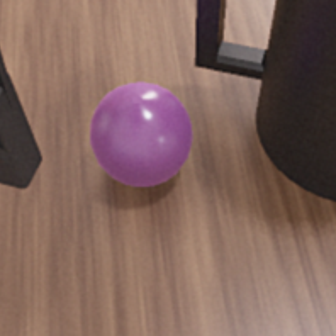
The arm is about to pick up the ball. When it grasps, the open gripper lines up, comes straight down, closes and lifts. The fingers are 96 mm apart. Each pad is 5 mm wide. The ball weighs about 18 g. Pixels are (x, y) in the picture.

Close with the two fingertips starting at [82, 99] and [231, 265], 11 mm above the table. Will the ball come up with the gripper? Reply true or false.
true
